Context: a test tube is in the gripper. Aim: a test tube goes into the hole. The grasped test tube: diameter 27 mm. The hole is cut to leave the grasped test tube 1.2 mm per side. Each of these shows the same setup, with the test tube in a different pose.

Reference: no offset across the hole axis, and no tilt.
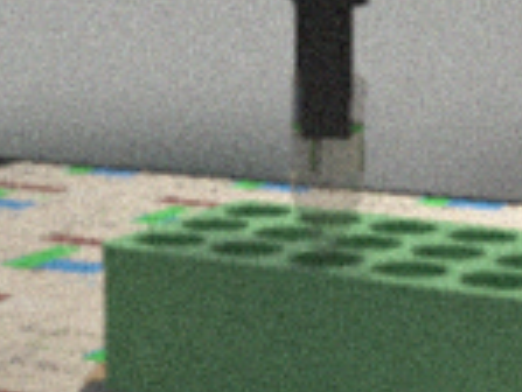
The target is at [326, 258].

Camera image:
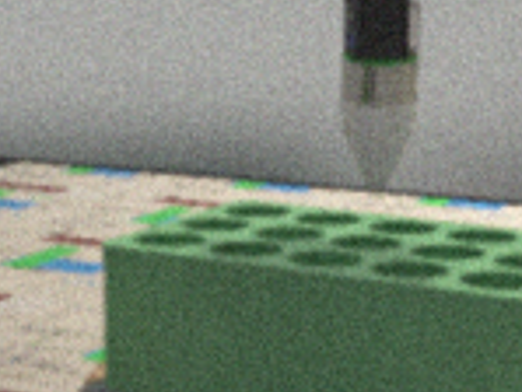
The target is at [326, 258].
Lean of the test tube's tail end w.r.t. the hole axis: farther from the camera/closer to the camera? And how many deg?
Closer, 8.7°
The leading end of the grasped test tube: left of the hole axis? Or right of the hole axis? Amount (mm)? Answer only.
Right, 18 mm
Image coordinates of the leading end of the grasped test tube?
[375, 188]

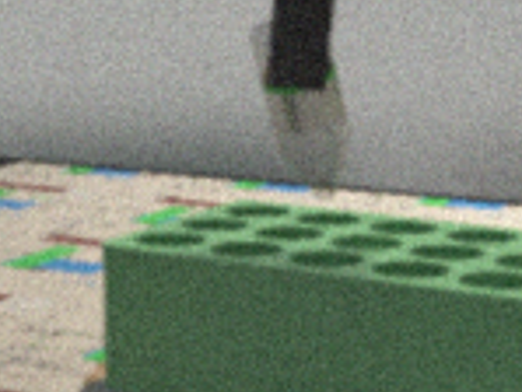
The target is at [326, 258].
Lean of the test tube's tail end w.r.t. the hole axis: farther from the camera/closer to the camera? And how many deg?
Closer, 18.2°
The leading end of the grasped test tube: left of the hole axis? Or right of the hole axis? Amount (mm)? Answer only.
0 mm
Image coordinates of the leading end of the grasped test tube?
[326, 197]

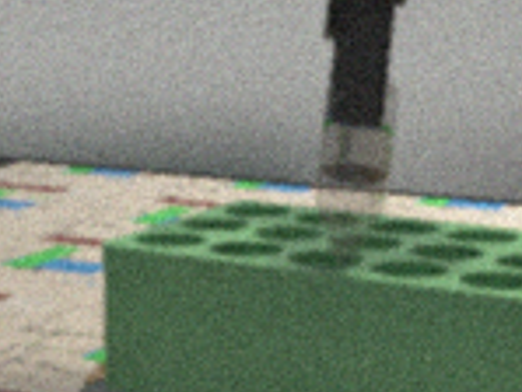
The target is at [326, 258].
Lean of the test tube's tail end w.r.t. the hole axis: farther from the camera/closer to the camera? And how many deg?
Farther, 25.3°
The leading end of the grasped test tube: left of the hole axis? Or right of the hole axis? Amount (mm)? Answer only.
Right, 6 mm
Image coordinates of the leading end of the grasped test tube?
[343, 262]

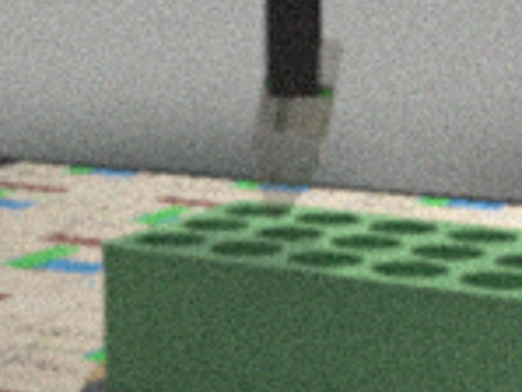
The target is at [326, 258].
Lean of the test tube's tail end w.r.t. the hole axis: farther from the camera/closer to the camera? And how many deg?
Closer, 1.6°
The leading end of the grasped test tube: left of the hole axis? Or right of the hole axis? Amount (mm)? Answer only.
Left, 19 mm
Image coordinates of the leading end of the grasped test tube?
[275, 216]

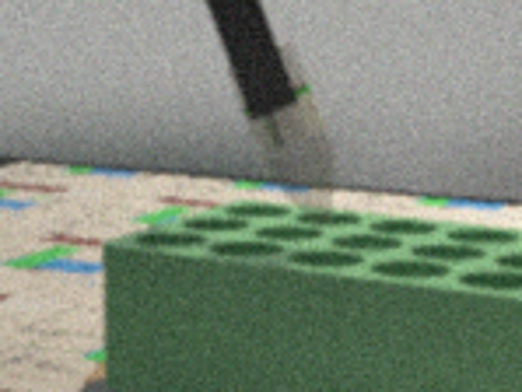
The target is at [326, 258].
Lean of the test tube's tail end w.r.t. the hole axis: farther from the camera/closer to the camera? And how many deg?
Farther, 1.2°
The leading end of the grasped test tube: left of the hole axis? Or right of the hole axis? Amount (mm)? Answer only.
Left, 1 mm
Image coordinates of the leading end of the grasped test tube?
[323, 223]

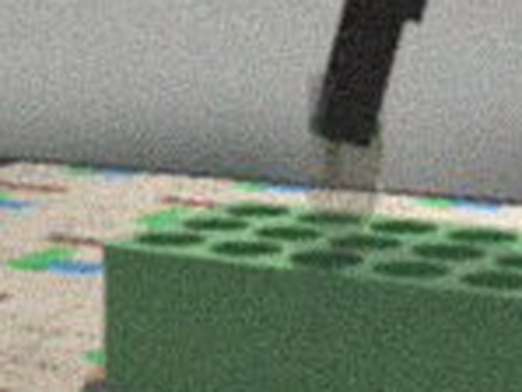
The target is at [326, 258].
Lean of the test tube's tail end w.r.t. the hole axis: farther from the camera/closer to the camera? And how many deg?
Closer, 8.8°
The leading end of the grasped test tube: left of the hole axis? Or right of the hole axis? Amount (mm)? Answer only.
Right, 6 mm
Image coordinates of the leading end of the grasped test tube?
[340, 255]

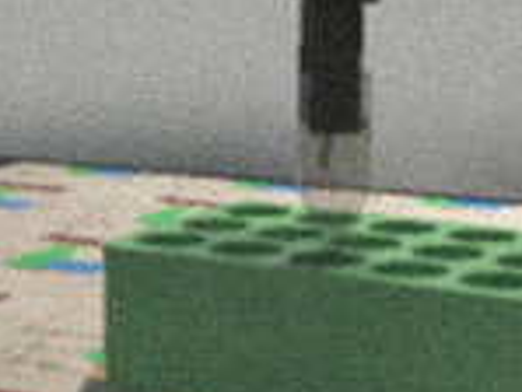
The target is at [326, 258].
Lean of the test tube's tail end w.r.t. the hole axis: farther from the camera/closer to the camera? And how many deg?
Closer, 0.5°
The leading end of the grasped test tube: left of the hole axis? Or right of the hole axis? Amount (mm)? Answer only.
Right, 2 mm
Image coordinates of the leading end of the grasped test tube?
[332, 252]
